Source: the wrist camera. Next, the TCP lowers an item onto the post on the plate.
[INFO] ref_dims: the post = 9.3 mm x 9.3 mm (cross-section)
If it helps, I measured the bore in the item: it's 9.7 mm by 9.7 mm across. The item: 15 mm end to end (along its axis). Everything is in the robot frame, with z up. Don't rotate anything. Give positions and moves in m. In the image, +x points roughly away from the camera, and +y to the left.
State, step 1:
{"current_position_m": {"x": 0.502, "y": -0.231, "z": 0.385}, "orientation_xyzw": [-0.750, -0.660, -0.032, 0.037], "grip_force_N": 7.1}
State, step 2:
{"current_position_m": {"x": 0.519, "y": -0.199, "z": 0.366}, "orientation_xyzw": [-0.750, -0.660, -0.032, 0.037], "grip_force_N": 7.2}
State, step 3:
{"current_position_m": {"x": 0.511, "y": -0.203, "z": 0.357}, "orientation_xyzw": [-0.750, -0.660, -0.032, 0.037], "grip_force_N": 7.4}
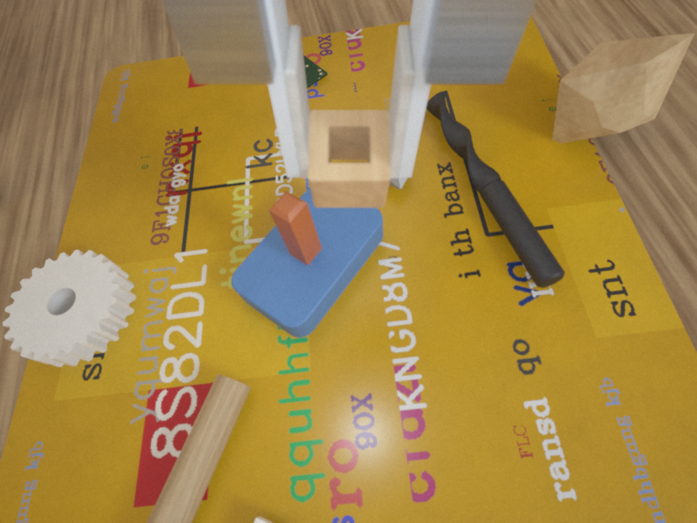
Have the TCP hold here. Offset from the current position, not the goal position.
{"x": 0.000, "y": 0.000, "z": 0.000}
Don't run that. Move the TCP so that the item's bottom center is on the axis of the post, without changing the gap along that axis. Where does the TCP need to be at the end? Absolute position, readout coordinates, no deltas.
{"x": 0.522, "y": -0.181, "z": 0.357}
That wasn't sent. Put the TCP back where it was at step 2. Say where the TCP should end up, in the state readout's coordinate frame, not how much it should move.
{"x": 0.519, "y": -0.199, "z": 0.366}
